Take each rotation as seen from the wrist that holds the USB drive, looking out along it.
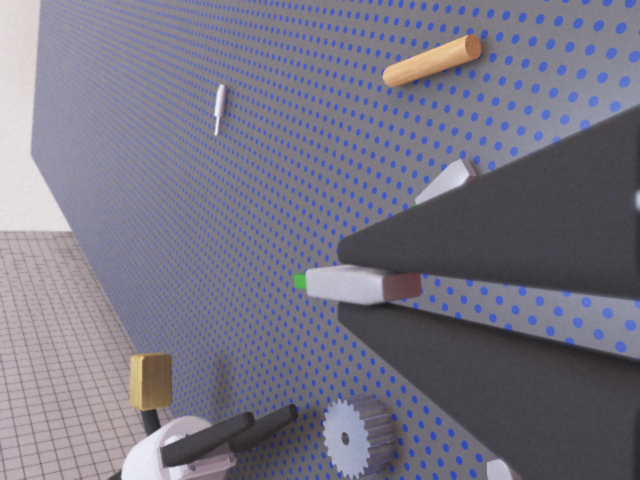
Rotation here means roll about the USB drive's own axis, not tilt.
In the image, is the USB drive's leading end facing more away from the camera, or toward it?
Away

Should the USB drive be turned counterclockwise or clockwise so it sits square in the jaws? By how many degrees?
Clockwise, 4°
